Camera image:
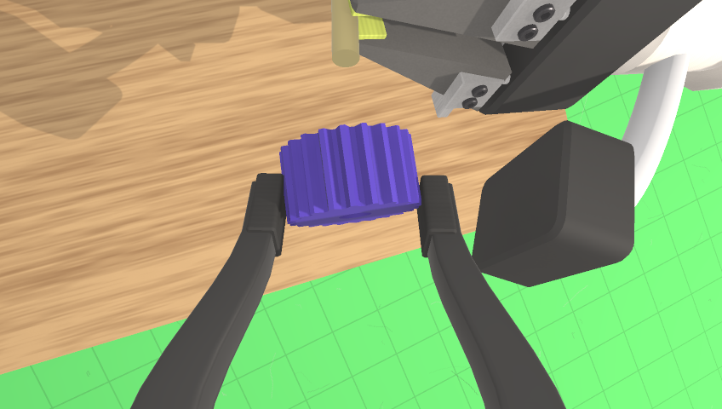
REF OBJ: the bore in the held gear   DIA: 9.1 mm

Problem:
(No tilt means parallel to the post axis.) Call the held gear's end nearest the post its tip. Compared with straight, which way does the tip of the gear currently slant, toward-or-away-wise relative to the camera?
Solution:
Toward the camera
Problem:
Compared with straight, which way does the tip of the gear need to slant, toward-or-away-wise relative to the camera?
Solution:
Away from the camera
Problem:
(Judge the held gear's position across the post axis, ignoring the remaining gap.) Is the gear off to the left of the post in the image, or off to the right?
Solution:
It's off to the left.
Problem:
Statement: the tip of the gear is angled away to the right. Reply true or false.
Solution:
false
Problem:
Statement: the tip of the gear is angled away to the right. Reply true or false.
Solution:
false
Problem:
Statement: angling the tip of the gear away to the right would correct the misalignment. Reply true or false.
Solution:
true
